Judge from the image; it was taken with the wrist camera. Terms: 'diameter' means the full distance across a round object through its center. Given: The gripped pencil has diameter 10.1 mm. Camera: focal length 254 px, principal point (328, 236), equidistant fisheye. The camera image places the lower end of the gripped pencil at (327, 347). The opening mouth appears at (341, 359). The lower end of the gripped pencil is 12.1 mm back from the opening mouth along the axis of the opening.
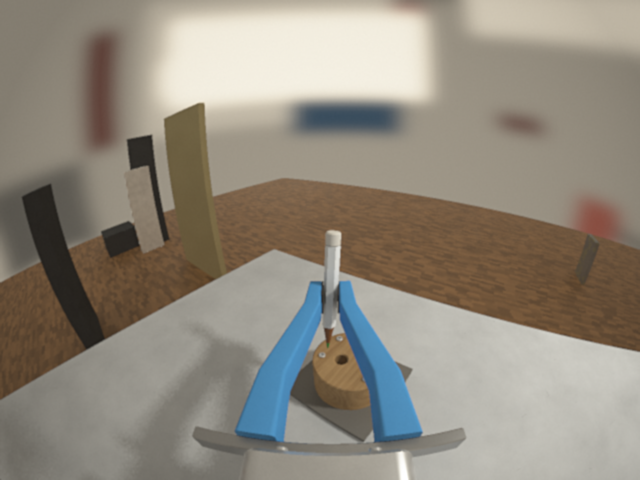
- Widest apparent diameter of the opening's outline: 13 px
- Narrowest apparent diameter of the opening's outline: 10 px
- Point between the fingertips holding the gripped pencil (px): (330, 290)
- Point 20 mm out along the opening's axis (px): (341, 343)
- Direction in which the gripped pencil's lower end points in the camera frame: [-0.04, 0.98, 0.21]
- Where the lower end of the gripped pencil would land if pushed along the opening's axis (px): (327, 357)
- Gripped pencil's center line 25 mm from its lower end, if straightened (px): (327, 325)

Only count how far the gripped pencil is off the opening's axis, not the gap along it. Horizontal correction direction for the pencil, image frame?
right

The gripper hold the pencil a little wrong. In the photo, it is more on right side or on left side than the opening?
Left side

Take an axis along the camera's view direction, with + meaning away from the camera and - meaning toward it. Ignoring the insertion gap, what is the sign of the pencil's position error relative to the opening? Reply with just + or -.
+

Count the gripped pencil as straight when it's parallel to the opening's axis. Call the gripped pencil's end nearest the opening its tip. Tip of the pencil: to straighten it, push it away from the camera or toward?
Away

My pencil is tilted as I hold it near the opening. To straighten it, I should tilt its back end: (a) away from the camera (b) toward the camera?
b

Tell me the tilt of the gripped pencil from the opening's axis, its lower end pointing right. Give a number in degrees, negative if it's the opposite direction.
-2.9

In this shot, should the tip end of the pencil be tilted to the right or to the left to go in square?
It should be tilted to the right.
